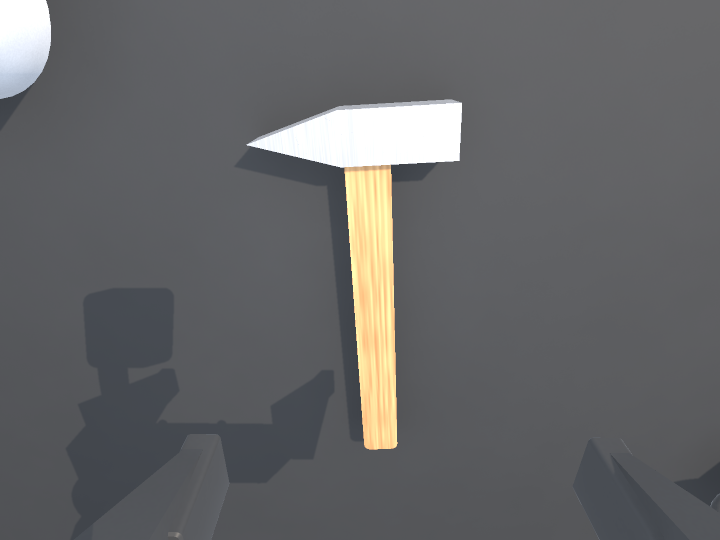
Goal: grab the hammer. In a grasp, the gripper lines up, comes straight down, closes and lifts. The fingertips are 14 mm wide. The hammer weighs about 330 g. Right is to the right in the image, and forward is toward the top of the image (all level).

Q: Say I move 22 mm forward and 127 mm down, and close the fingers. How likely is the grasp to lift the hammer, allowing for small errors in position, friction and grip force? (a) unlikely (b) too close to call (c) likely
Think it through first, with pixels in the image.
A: Open fingertips: (297, 207) and (465, 208)
Their height above the table: 8 mm
Way in: clear.
The fingers overlap it by 10 mm from their tips.
Width at the pads: 22 mm
Once gripped, the pads press on it head-on.
Weight: about 330 g
Center of mass: (373, 160), 23 mm horizontally from the middle of where it's gripped
The pads can hold that.
Answer: c

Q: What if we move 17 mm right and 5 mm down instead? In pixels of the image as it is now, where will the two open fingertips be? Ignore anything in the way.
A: (300, 443) and (639, 446)

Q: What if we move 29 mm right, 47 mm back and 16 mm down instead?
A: (353, 519) and (612, 521)

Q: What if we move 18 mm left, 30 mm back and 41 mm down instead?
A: (222, 419) and (453, 421)

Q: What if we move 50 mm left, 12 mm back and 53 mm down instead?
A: (137, 358) and (363, 360)

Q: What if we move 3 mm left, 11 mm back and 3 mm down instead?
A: (224, 480) and (553, 483)
